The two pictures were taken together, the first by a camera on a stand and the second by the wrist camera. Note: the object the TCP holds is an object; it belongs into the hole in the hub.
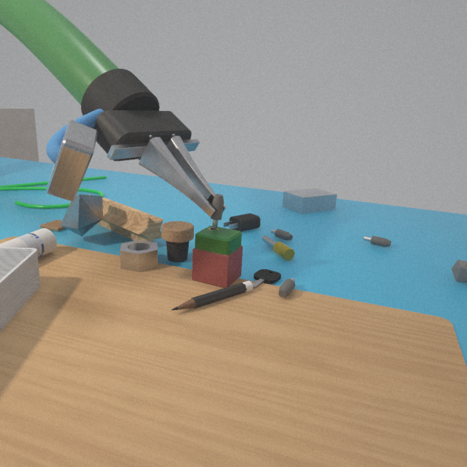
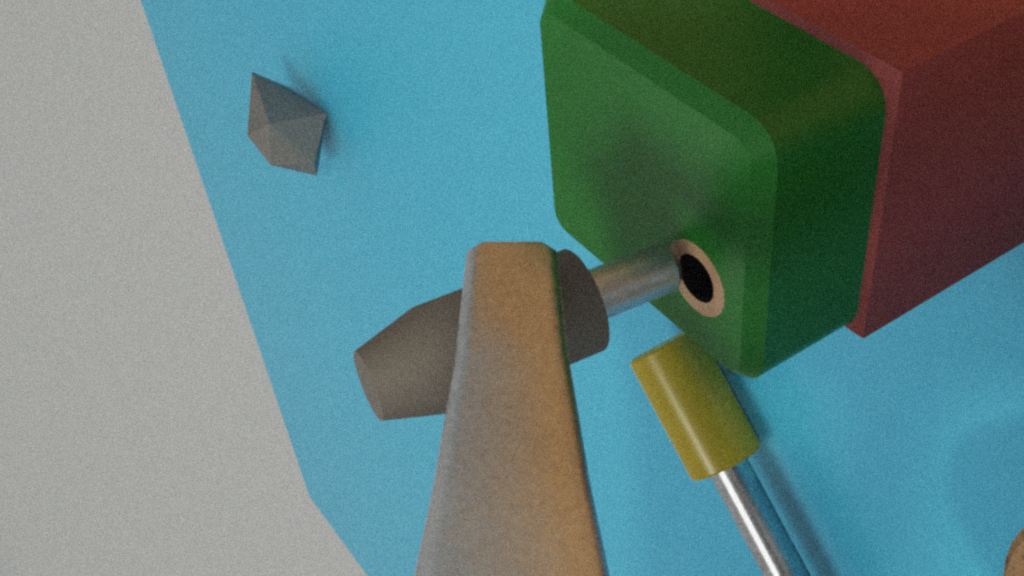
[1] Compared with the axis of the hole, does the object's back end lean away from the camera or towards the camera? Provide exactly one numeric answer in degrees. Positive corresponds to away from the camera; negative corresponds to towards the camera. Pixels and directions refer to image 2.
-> 4

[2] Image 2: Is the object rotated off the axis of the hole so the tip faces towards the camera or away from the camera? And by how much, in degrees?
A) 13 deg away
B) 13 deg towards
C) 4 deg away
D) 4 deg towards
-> D

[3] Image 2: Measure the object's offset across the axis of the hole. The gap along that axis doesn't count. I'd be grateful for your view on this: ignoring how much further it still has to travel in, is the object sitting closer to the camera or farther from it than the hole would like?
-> farther

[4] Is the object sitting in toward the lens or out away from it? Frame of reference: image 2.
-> out

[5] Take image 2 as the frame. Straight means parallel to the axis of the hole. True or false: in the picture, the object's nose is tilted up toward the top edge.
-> False

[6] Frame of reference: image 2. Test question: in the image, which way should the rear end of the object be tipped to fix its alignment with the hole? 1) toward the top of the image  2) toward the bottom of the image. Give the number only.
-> 2

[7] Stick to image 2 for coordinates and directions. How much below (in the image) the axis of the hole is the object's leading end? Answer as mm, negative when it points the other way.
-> -2.5

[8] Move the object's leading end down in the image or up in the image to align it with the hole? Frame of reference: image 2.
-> Down
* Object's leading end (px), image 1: (214, 228)
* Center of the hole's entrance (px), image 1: (212, 228)
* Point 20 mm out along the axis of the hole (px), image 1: (213, 209)
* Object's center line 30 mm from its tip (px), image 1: (218, 200)
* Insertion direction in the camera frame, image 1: [-0.05, 0.95, 0.31]
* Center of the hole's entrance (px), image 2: (696, 278)
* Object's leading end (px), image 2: (672, 264)
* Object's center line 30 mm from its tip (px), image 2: (415, 367)
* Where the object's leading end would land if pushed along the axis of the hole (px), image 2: (681, 259)
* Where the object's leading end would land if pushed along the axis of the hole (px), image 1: (214, 229)
